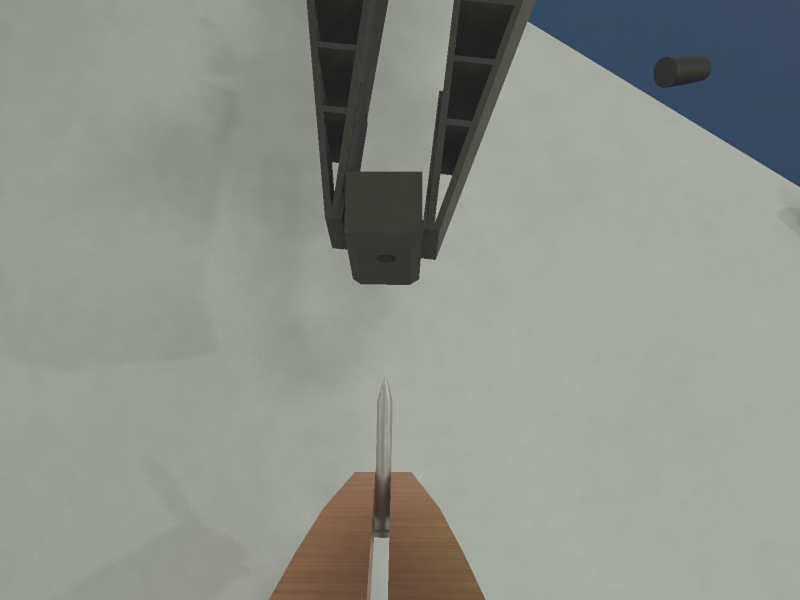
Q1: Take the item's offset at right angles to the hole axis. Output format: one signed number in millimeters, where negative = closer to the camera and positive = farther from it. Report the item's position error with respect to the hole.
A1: 5
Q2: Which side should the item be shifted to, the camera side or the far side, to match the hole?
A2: The camera side, 5 mm.
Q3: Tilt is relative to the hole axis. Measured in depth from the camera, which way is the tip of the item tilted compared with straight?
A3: Toward the camera
